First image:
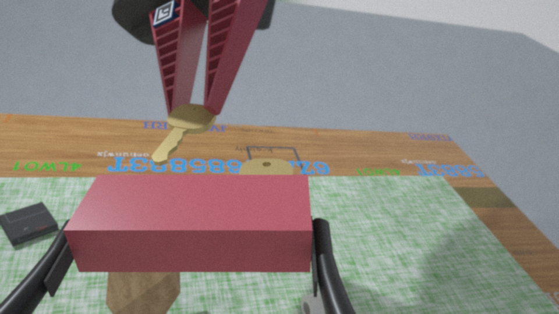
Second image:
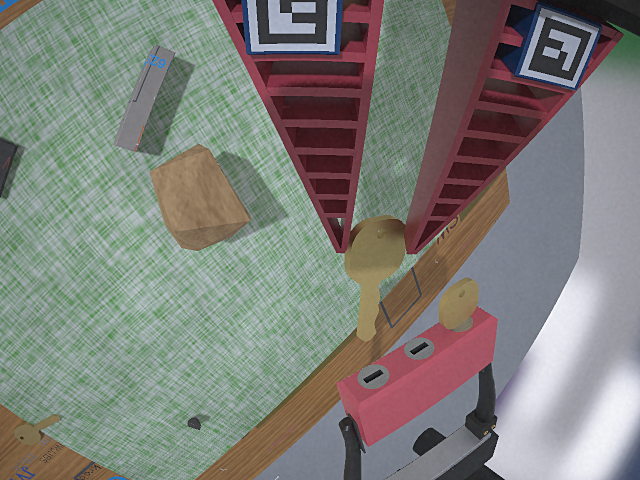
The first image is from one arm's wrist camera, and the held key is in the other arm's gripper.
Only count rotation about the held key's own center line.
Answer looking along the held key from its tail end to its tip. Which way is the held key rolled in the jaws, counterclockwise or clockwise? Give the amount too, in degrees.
counterclockwise, 27°
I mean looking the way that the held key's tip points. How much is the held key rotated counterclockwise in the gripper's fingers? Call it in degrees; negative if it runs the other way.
27
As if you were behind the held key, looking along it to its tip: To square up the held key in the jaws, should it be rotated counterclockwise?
no
